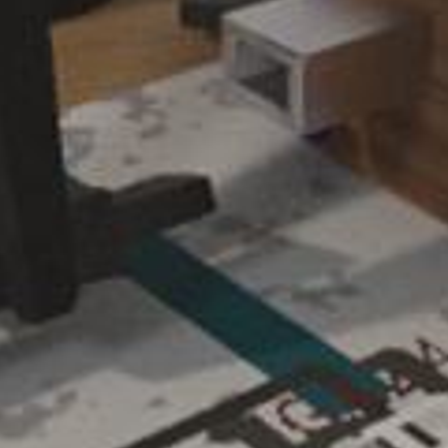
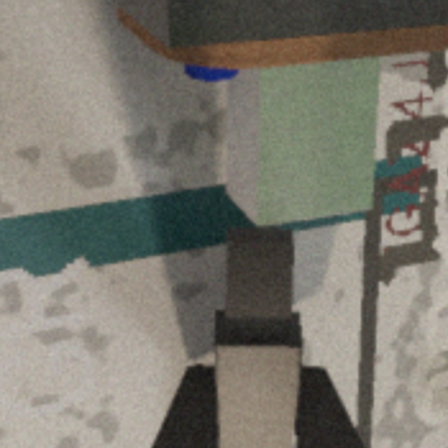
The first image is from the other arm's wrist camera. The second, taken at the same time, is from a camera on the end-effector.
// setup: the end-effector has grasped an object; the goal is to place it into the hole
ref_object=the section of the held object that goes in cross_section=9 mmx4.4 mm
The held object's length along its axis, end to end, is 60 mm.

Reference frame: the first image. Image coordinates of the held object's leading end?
(192, 191)
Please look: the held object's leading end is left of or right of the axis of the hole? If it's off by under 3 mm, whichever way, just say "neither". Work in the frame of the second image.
Left
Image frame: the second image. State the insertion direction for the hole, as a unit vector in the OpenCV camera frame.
[0.01, -0.95, -0.32]
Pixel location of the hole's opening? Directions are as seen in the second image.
(297, 203)
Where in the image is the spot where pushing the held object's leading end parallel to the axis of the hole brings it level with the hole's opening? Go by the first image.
(257, 168)
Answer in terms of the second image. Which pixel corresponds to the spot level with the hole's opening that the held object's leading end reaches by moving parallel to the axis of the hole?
(261, 167)
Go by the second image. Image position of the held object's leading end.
(260, 234)
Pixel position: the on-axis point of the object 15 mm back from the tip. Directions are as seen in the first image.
(85, 229)
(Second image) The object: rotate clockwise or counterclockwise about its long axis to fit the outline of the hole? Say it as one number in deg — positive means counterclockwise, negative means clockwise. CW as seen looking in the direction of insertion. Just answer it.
-21
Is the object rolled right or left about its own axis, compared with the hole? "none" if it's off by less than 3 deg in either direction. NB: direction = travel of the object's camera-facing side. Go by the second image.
Left
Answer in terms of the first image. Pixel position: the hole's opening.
(258, 75)
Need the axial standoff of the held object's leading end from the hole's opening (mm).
9.8 mm
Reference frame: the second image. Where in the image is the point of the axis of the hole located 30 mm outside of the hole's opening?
(290, 415)
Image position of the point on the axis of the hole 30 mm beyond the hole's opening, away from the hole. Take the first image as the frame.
(41, 145)
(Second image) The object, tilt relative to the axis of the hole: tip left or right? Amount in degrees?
0 deg
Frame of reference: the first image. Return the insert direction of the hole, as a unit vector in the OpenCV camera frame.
[0.82, -0.24, 0.52]
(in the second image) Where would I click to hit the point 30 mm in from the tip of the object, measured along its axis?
(256, 424)
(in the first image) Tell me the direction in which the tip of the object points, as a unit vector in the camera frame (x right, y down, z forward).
[0.82, -0.24, 0.52]
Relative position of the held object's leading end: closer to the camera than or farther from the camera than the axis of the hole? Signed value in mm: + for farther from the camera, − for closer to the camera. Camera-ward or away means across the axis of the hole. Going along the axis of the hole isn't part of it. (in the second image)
11.1
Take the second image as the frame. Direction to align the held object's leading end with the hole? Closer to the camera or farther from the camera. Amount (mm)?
Closer, 11.1 mm
